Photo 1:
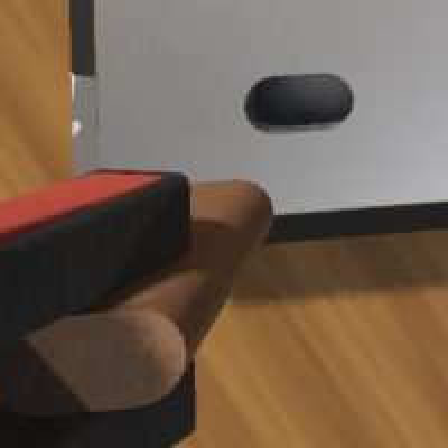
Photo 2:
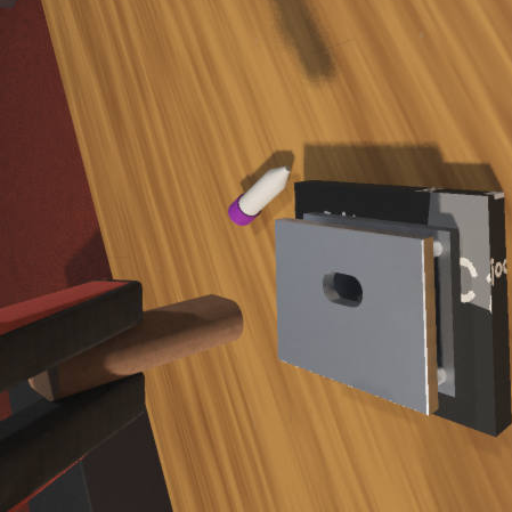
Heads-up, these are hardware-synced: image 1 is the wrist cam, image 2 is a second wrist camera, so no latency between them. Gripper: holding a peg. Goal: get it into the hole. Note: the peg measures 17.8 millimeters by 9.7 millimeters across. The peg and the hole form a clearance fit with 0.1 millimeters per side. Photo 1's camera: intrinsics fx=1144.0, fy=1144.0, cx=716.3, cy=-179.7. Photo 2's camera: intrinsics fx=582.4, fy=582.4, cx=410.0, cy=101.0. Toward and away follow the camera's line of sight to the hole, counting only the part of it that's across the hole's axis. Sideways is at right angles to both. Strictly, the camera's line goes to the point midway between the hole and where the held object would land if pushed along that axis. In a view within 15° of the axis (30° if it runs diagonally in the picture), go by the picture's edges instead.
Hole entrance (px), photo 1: (299, 103)
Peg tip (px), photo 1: (203, 218)
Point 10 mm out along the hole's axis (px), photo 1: (286, 117)
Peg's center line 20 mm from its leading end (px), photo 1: (155, 278)
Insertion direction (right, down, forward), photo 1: [-0.16, 0.02, 0.99]
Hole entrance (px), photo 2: (342, 289)
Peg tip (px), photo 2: (222, 316)
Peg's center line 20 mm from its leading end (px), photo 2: (144, 339)
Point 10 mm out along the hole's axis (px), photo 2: (318, 297)
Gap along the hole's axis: 45 mm
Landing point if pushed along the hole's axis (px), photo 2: (349, 275)
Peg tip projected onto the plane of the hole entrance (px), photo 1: (279, 133)
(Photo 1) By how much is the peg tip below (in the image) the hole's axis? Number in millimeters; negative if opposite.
5
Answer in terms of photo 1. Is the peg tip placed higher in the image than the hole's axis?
No
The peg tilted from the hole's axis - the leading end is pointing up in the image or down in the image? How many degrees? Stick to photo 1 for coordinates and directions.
1° up
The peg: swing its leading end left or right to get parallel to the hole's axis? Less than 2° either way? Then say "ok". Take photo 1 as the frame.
ok
